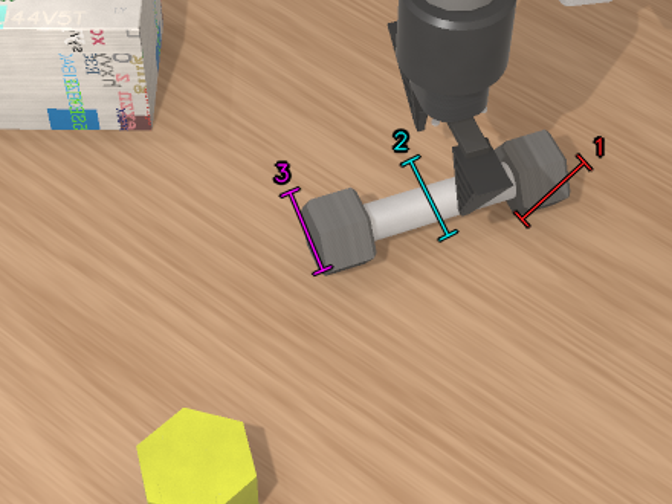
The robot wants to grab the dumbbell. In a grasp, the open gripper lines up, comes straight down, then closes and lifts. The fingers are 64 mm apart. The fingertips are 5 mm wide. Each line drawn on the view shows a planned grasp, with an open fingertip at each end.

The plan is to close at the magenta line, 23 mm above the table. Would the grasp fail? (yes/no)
yes
